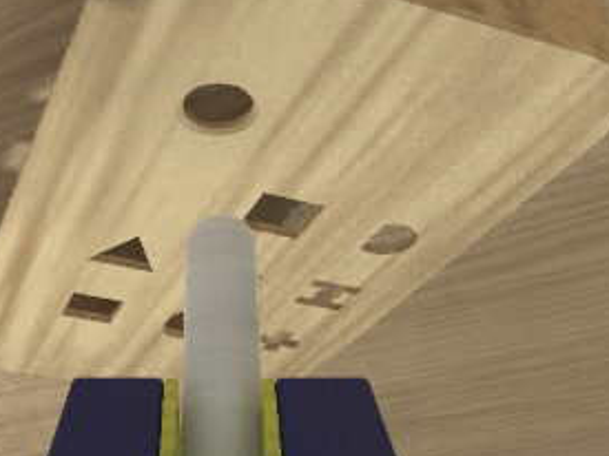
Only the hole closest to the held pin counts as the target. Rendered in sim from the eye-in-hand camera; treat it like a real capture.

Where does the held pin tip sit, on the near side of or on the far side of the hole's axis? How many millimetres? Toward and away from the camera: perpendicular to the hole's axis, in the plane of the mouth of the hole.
near side, 5.0 mm
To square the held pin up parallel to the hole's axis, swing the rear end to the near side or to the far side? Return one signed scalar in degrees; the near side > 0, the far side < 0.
1
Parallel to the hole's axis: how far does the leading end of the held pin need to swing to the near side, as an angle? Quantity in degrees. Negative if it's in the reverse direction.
-1
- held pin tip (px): [221, 219]
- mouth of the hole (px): [217, 110]
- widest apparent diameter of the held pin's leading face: 32 px
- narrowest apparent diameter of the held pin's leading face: 16 px
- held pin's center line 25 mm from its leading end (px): [221, 435]
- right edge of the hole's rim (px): [254, 110]
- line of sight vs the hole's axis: 51 deg
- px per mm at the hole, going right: 7.4
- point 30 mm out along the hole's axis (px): [220, 314]
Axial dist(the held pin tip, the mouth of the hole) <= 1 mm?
no
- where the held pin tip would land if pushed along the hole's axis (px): [219, 86]
